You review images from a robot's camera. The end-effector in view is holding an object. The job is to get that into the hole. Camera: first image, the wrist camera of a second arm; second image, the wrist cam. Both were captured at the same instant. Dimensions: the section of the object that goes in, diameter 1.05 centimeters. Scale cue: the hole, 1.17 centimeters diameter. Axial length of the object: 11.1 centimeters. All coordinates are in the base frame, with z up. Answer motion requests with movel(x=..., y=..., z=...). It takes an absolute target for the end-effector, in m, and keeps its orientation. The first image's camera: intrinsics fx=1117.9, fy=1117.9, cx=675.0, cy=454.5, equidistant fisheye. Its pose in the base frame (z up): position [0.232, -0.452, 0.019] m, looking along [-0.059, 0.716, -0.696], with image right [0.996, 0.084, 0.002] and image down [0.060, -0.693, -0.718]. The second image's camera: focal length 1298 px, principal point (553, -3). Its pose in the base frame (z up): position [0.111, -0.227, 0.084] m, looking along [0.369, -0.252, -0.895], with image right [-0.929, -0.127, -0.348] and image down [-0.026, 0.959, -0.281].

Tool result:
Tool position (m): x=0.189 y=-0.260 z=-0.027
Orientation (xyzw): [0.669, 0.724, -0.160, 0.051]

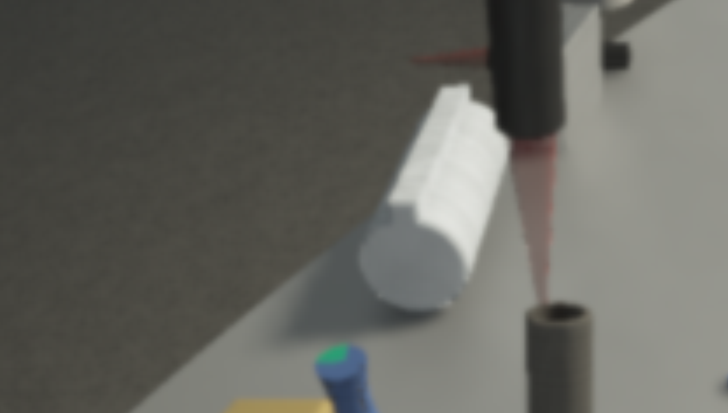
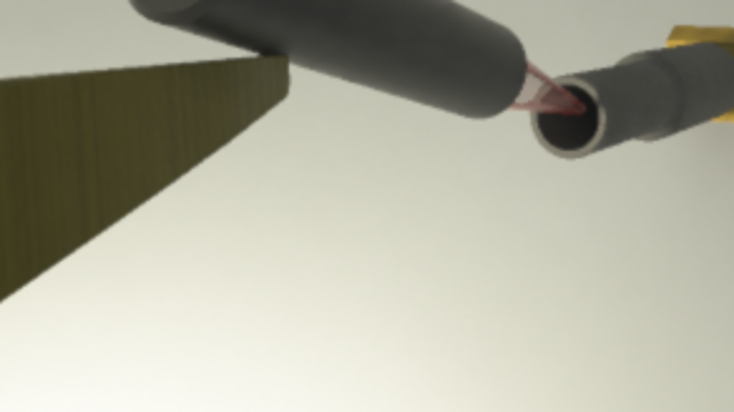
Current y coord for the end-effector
-0.260
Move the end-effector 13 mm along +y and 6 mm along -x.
movel(x=0.183, y=-0.247, z=-0.027)
